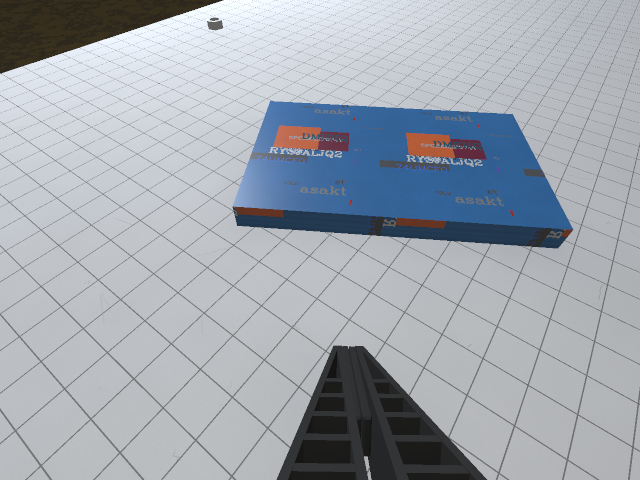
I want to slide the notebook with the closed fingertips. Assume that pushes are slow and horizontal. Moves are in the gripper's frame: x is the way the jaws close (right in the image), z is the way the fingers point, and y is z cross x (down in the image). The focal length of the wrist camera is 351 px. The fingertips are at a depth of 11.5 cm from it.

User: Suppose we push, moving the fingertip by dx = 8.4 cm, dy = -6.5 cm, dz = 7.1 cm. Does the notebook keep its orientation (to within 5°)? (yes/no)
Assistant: no
